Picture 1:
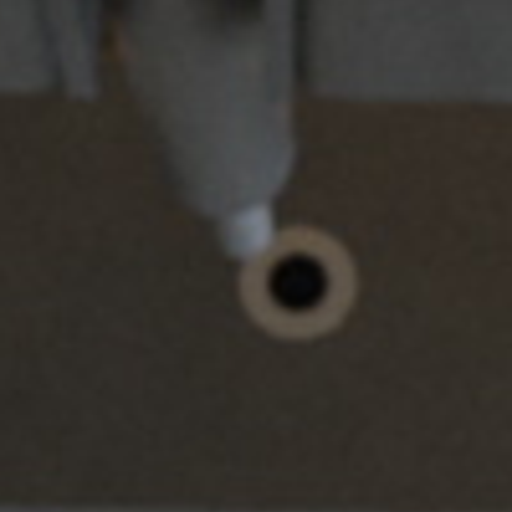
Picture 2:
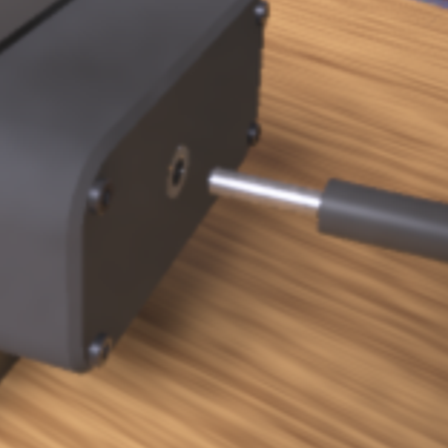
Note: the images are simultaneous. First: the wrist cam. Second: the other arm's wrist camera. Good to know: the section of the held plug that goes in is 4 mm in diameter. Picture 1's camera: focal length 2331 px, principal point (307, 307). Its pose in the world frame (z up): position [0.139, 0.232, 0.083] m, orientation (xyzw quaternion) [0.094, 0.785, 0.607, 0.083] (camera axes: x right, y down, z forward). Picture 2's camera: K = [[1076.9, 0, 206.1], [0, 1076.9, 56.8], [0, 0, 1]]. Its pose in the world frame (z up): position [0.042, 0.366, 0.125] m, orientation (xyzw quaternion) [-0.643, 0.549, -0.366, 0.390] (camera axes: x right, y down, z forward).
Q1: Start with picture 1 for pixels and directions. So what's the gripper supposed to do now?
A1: Move the held plug 0.34 cm to the right and 0.29 cm toward the viewer. Then guide it straight in.
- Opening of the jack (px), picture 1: (298, 282)
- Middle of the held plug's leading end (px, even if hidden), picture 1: (243, 232)
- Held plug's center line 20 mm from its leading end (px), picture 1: (221, 139)
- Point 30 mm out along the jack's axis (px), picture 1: (287, 147)
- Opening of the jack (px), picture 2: (177, 171)
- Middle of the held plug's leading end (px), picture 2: (210, 179)
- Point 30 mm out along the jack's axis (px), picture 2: (373, 218)
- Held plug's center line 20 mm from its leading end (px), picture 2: (338, 208)
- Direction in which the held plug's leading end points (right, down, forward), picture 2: [-0.94, -0.18, 0.29]
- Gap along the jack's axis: 0.40 cm
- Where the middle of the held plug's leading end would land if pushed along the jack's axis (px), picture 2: (186, 173)
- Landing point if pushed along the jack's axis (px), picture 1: (245, 248)
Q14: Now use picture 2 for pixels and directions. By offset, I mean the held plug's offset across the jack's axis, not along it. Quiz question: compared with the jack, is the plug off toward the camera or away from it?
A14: Away from it
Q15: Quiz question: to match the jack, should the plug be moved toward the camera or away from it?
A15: Toward it
